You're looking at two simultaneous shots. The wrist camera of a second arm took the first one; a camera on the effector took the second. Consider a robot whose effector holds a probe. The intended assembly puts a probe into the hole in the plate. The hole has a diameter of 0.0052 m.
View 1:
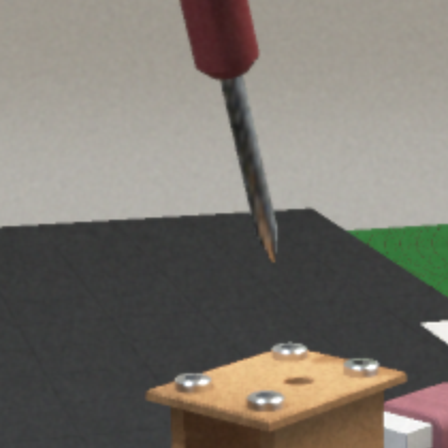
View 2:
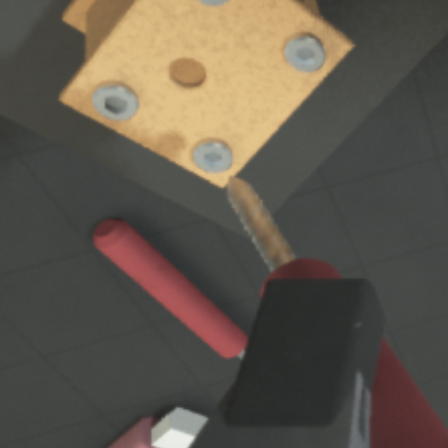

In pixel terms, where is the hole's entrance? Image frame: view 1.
(298, 380)
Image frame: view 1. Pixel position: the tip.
(273, 261)
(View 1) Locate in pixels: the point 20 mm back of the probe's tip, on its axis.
(248, 151)
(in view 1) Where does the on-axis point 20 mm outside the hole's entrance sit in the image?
(297, 264)
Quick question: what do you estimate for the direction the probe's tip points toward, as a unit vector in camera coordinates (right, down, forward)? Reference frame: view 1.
[0.18, 0.83, 0.53]
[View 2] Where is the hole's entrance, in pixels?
(188, 74)
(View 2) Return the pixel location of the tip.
(230, 177)
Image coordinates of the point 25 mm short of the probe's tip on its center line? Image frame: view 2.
(278, 255)
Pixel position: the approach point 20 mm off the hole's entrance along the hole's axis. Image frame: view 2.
(196, 153)
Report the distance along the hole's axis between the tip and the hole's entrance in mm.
19 mm
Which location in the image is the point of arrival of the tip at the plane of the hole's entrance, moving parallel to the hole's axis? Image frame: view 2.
(220, 101)
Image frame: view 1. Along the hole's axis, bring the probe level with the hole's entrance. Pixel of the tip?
(275, 372)
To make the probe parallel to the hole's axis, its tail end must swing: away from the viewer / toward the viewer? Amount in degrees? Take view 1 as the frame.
12.9 degrees away
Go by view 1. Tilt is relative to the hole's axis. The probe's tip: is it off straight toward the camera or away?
Away, by 12.9°.
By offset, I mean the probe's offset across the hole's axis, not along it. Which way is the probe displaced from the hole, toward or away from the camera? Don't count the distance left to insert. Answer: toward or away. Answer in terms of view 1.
away
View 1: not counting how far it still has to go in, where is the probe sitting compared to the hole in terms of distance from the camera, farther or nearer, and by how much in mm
farther, 5 mm
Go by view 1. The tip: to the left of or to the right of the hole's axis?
Left
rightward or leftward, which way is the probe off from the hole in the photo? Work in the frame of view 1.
leftward
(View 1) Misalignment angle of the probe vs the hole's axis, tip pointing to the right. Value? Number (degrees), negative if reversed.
10.9
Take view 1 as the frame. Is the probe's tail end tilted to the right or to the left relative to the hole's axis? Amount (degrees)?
10.9 degrees left
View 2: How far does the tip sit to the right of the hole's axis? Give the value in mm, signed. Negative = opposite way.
4
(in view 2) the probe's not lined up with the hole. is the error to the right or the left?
to the right
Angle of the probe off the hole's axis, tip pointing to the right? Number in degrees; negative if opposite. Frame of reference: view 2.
-10.1
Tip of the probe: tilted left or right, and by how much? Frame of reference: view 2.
Left by 10.1°
